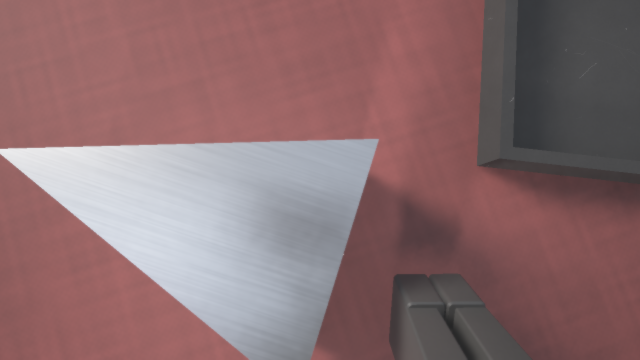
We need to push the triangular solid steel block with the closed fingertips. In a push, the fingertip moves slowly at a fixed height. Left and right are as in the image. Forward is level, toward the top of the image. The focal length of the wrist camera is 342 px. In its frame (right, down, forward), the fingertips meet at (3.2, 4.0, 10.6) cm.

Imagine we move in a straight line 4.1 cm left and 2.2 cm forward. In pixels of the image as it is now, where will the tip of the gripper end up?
(293, 238)

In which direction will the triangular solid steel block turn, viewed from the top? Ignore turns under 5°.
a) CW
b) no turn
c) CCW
b

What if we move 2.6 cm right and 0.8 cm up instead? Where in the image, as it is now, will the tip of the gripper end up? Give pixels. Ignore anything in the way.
(521, 314)

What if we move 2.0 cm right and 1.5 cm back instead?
(490, 358)
